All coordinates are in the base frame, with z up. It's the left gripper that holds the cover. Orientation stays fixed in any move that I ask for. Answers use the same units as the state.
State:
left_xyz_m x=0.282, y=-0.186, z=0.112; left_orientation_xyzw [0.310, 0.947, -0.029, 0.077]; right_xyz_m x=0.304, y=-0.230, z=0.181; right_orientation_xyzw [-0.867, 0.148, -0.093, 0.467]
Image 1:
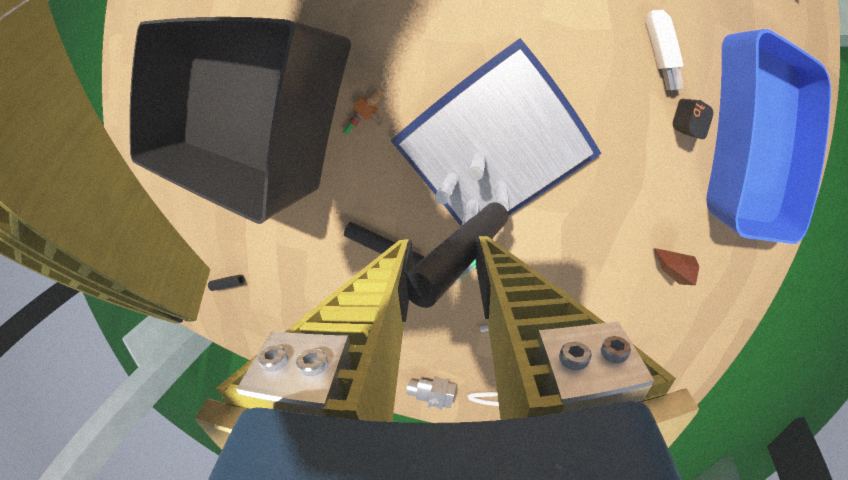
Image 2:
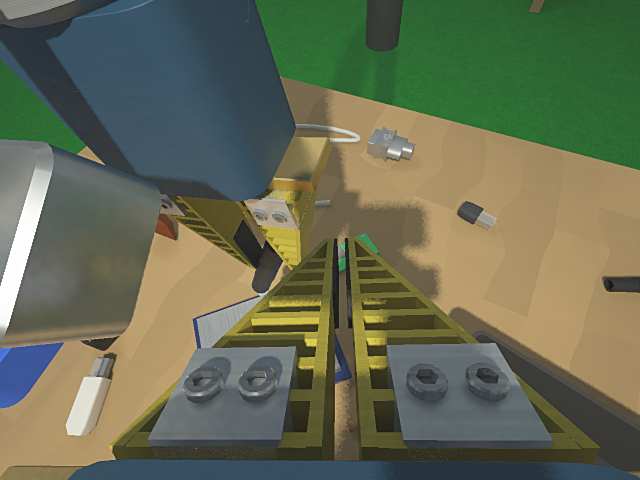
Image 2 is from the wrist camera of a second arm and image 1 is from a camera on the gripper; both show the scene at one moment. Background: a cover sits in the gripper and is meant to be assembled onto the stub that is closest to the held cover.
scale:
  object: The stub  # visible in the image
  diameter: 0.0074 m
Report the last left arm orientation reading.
[0.310, 0.947, -0.029, 0.077]
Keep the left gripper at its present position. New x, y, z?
x=0.282, y=-0.186, z=0.112
